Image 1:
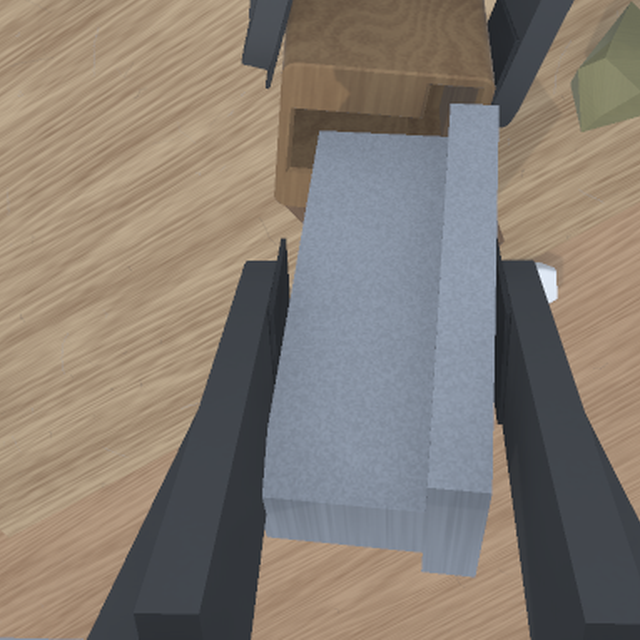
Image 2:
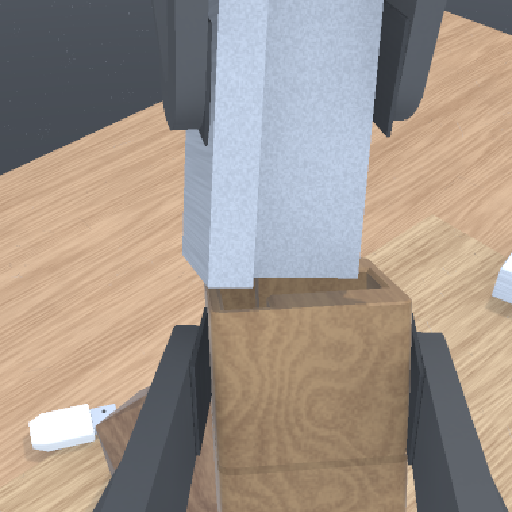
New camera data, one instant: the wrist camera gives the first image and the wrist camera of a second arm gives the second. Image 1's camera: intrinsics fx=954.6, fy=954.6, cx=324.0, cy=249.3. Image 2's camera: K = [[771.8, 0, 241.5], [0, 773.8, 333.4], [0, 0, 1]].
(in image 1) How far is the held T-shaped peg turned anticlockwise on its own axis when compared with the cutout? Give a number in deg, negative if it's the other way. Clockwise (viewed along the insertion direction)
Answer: +8

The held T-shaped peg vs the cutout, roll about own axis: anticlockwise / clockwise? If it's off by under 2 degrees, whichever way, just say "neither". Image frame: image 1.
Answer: Anticlockwise
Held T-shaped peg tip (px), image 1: [405, 163]
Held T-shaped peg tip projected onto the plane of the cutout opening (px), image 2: [271, 282]
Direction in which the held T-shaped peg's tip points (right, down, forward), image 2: [-0.05, 0.96, 0.28]

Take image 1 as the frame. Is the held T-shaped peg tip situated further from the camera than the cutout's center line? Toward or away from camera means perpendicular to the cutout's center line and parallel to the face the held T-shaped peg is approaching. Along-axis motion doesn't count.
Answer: Yes
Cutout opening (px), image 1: [377, 148]
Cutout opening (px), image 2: [298, 281]
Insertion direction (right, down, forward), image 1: [0.03, -0.78, 0.62]
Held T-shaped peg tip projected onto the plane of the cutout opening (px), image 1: [405, 153]
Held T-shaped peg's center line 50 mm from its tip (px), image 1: [381, 416]
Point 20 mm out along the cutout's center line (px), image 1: [378, 235]
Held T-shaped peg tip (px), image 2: [271, 269]

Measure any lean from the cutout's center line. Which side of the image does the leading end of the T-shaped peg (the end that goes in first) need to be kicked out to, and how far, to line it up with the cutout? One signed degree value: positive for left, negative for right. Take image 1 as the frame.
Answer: 6°

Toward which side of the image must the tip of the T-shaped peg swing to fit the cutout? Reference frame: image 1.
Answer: Left

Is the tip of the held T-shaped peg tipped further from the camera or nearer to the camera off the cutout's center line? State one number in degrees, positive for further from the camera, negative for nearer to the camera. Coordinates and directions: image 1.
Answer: -1

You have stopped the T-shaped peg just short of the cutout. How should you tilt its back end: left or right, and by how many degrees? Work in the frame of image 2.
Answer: Left, 5°

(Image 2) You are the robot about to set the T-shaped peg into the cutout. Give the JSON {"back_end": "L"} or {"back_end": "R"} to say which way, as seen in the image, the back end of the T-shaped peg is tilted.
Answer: {"back_end": "R"}

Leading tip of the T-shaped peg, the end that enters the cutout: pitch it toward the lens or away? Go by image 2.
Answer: Away

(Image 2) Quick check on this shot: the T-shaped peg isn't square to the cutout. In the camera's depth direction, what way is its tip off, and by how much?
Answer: Toward the camera, 2°
